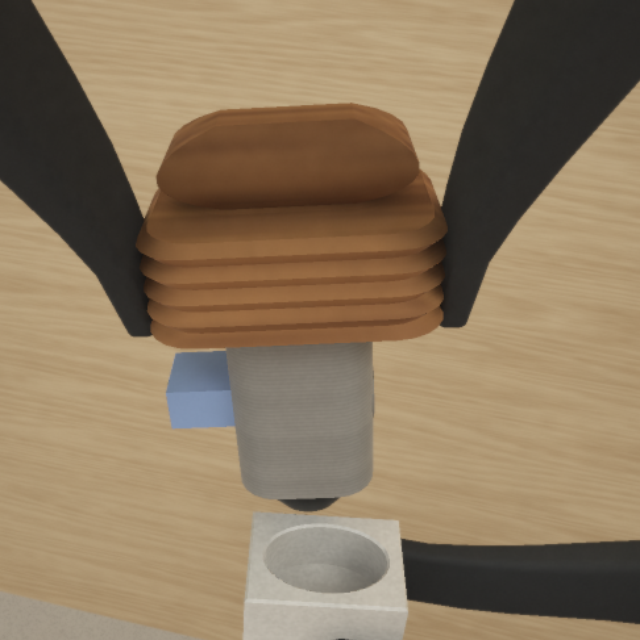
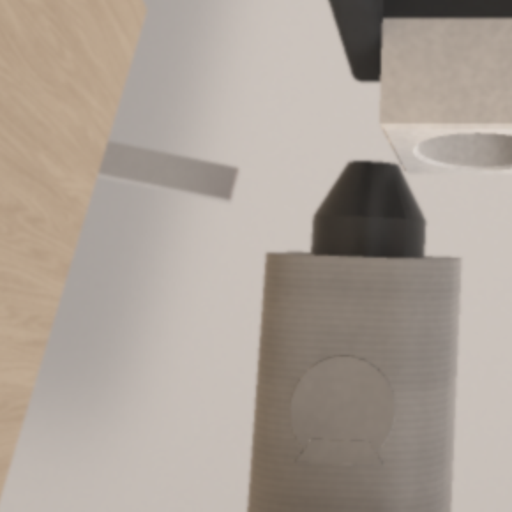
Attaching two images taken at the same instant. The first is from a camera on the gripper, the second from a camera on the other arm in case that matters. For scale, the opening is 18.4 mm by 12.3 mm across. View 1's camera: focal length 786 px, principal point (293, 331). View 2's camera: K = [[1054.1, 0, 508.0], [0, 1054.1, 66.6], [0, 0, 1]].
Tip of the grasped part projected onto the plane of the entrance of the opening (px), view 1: (309, 502)
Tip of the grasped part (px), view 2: (373, 163)
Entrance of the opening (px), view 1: (326, 557)
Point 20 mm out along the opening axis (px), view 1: (337, 459)
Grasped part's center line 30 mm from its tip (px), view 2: (356, 476)
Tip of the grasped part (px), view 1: (309, 500)

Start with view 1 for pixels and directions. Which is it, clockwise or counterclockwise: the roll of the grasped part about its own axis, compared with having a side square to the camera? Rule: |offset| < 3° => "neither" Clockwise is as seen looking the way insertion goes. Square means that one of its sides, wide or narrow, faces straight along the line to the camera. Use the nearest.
neither
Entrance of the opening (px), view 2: (480, 153)
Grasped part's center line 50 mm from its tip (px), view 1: (291, 212)

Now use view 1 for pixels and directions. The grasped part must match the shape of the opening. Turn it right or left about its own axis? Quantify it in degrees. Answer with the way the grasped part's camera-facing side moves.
Left, 1°
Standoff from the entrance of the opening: 1 mm

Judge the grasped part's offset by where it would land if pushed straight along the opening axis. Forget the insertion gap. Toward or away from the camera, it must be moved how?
Toward the camera

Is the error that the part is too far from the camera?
Yes
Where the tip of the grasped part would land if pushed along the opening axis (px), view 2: (373, 158)

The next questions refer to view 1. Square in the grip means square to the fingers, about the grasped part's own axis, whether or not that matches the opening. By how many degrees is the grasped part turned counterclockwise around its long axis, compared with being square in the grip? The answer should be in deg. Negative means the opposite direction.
0
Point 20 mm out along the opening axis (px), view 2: (478, 364)

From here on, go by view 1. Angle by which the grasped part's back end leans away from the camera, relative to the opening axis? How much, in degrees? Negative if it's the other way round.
2
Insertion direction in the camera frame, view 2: [0.00, -0.96, 0.27]
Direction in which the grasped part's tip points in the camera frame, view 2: [0.04, -0.99, 0.16]

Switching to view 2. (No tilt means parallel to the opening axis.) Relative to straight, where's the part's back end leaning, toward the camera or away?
It's leaning away from the camera.

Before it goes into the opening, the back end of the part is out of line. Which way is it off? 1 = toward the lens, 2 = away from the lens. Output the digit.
2
